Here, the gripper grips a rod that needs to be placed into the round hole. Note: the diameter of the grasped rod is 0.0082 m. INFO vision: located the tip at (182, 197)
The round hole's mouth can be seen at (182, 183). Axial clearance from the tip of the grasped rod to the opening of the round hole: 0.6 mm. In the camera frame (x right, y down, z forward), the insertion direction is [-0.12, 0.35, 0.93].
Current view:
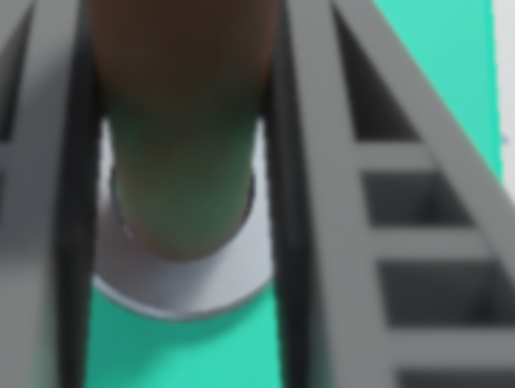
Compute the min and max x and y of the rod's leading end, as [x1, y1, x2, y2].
[119, 134, 246, 262]
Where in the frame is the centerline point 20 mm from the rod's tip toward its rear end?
(182, 130)
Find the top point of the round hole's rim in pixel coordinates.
(182, 109)
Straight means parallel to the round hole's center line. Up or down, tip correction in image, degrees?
Up 2°
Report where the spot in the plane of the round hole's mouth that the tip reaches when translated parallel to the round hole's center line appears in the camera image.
(181, 199)
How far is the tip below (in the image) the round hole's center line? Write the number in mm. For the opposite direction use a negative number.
1
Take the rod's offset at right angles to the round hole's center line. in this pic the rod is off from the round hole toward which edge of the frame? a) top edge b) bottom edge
b
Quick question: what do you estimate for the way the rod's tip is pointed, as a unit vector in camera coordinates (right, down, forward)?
[0.00, 0.38, 0.93]
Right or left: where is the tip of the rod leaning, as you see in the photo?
right
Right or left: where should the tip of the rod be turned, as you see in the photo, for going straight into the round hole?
left
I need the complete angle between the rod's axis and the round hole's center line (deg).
7
